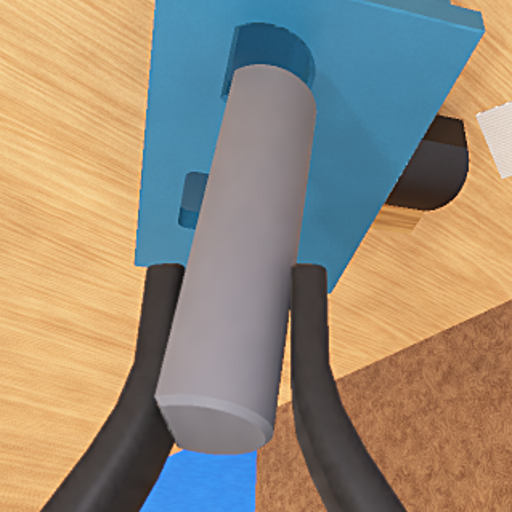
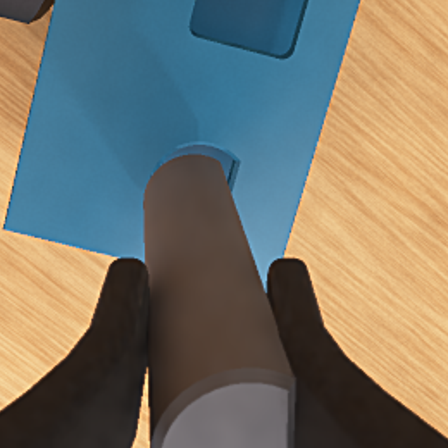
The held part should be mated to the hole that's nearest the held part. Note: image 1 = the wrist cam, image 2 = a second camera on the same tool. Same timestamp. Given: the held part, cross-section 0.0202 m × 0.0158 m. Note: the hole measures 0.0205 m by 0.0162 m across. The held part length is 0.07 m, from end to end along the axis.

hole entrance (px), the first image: x=260, y=71
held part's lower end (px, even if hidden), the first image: x=267, y=104
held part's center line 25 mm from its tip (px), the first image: x=248, y=197
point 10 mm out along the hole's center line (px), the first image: x=259, y=106
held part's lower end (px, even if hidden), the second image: x=192, y=198
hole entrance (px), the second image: x=199, y=191
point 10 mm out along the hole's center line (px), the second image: x=198, y=208
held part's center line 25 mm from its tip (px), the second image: x=203, y=256
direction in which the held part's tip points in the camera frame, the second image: [-0.11, -0.21, 0.97]
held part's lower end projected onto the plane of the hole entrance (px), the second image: x=193, y=185
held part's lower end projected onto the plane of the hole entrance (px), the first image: x=267, y=77
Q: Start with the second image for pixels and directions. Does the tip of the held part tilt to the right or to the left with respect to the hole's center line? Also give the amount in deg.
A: left, 6°
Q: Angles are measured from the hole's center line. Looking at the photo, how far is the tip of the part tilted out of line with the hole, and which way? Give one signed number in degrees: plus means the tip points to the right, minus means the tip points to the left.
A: -6°
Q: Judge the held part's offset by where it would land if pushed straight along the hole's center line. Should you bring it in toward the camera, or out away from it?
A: Out away from it
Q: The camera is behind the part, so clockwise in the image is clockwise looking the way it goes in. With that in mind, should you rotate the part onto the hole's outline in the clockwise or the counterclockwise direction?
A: Rotate it in the clockwise direction.
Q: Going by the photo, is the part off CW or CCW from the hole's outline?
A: It's off 15° CCW.
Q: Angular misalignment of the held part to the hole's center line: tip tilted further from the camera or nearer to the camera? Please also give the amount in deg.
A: nearer, 2°
